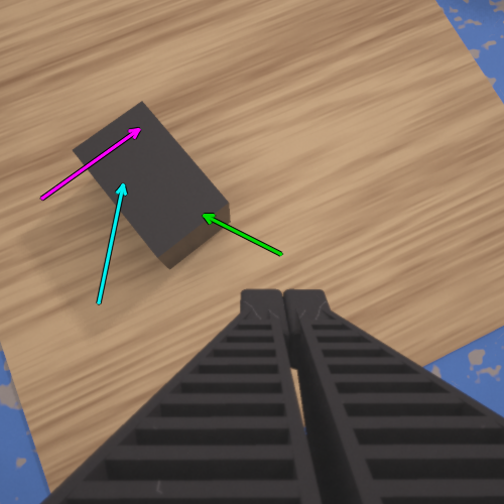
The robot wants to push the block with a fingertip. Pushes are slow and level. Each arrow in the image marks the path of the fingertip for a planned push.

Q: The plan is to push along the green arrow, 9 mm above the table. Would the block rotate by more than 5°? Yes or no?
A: No

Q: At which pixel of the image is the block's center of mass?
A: (156, 188)

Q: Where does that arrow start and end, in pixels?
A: From (280, 254) to (204, 215)
